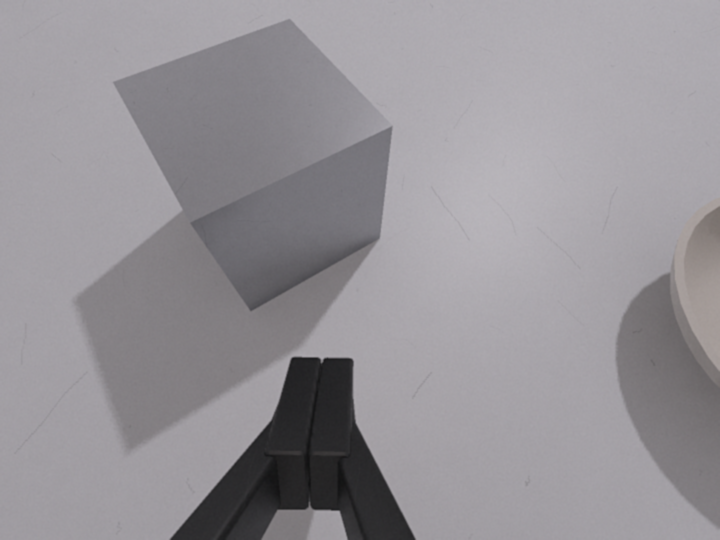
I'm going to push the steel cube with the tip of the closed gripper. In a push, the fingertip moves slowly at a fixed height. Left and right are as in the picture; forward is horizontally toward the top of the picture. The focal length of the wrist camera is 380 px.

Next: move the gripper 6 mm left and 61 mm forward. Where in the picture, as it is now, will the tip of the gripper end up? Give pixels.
(313, 211)

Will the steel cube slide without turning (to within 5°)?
No

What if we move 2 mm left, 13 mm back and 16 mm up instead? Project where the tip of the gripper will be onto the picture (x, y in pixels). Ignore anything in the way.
(305, 425)

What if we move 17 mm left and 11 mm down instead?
(272, 388)
